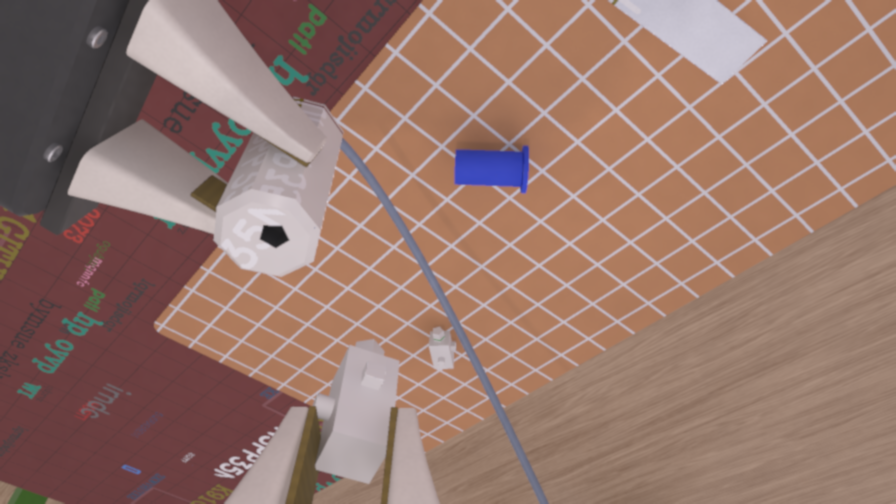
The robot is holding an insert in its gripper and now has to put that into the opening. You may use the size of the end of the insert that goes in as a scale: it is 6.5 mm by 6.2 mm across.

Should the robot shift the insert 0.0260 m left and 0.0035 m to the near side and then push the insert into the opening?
Not yet. Tilt the insert's tail end 3° right and 2° to the far side, pivoting on its leading end. Twist it 15° clockwise, as seen from its tail end. Then make that move, and guide it straight in.

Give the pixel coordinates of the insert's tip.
[368, 349]

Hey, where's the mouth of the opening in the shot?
[274, 235]

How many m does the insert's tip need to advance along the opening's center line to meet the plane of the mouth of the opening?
0.0282 m

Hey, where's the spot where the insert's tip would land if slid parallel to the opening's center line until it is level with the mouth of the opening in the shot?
[376, 268]

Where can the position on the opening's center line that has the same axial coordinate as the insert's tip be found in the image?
[247, 315]

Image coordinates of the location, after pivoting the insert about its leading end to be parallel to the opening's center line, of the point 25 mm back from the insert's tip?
[359, 447]

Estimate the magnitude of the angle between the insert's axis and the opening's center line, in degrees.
4°
